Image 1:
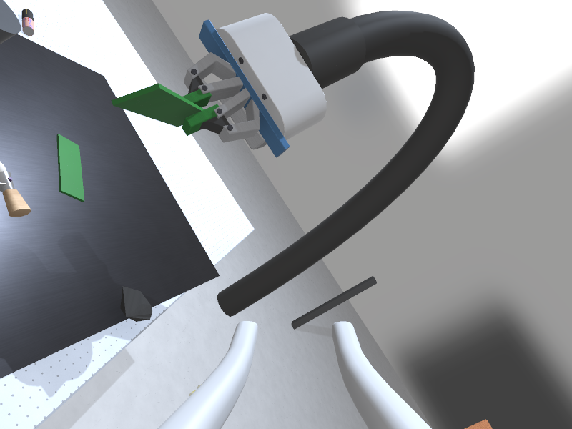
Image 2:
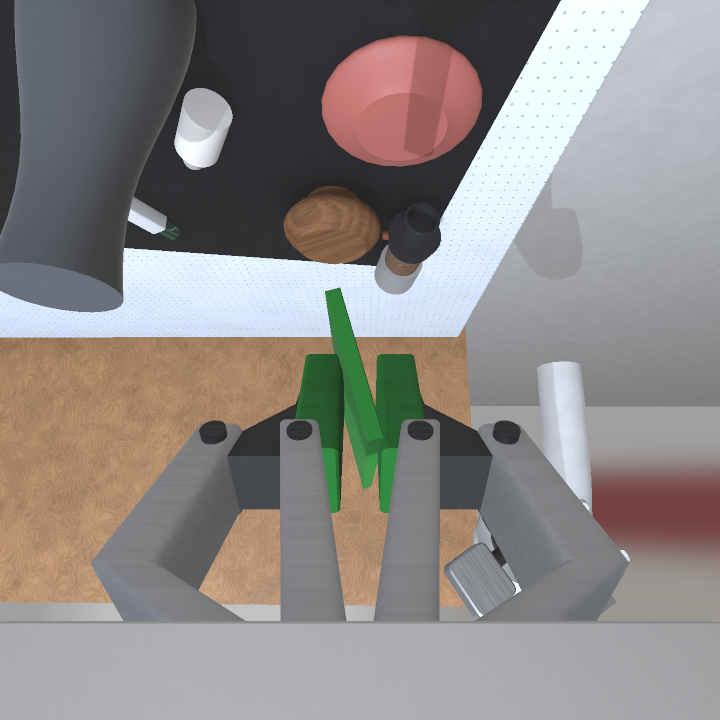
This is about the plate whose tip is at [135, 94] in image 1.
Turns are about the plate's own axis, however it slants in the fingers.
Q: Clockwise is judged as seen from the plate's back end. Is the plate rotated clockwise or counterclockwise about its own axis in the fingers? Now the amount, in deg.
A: 15.4° counterclockwise
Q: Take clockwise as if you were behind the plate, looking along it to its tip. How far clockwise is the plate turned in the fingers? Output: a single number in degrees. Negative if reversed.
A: -15.4
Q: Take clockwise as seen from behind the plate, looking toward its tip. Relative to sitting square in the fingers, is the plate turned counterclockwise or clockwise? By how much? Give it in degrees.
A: 15.4° counterclockwise
